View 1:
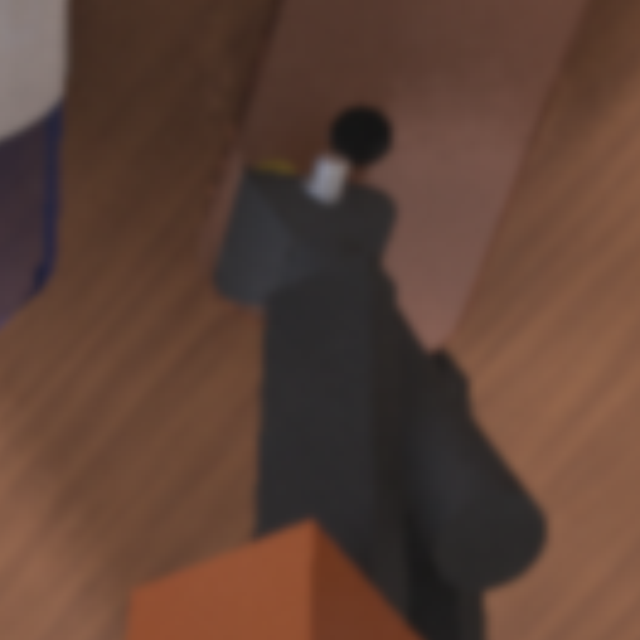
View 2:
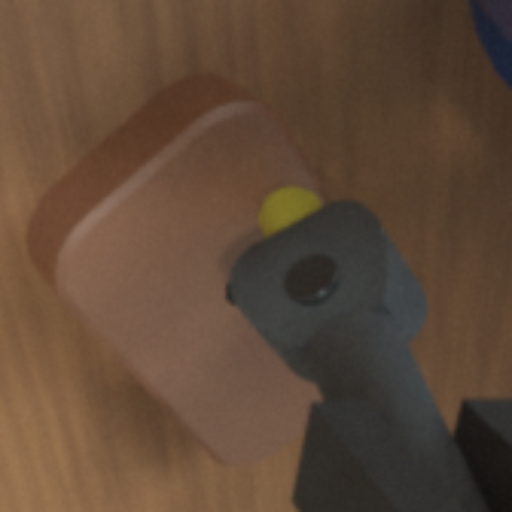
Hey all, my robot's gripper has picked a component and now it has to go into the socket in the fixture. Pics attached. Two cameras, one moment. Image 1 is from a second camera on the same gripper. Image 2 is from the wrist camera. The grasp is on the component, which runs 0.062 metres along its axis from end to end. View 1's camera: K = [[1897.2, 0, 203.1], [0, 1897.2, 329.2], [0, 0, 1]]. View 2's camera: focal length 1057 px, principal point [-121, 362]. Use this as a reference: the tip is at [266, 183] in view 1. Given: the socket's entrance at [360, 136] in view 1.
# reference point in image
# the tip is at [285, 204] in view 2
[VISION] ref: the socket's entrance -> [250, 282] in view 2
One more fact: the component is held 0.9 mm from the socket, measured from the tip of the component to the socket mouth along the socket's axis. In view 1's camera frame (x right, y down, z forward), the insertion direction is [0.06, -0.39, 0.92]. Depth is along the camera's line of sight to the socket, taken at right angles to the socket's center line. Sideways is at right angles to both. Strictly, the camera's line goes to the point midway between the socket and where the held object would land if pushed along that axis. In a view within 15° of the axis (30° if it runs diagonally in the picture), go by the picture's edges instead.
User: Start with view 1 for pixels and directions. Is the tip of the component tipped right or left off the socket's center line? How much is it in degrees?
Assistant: Left, 17 degrees

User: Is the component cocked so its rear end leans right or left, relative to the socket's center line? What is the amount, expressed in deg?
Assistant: Right, 17 degrees

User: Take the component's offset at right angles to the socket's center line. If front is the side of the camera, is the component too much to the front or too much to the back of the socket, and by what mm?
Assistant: Too much to the back, 4.8 mm.

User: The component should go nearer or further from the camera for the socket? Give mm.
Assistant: Nearer, 4.8 mm.

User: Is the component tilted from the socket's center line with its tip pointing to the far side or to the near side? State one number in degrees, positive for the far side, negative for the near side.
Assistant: -6

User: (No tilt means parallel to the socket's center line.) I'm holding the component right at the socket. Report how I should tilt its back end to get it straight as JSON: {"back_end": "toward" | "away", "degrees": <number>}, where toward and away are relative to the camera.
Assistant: {"back_end": "toward", "degrees": 6}
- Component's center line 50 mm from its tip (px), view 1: [436, 454]
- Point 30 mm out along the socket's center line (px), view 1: [365, 243]
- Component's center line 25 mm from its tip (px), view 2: [369, 382]
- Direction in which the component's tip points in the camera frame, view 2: [-0.04, -0.74, 0.67]
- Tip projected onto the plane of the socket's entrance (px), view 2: [280, 200]
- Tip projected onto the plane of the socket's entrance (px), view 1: [267, 180]

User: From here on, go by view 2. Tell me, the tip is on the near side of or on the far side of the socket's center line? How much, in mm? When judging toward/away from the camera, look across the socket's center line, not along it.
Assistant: Near side, 5.8 mm

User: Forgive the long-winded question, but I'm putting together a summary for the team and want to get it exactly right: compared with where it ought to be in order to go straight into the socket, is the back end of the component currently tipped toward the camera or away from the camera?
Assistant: Toward

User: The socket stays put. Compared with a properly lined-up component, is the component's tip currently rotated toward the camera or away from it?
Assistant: The tip is rotated 4° away from the camera.
